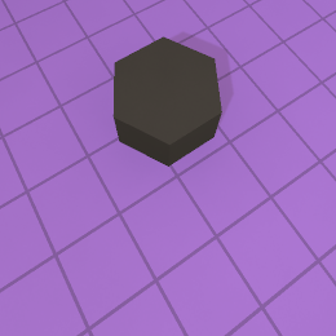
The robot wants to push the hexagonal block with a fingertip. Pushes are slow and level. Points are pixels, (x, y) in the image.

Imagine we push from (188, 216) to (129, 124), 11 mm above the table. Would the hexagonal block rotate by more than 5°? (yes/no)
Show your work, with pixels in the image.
In the image, it goes mostly up.
The center of mass is at (165, 101).
The push's line passes left of the center of mass.
Pushing up, left of the center of mass, turns it clockwise.
Answer: yes
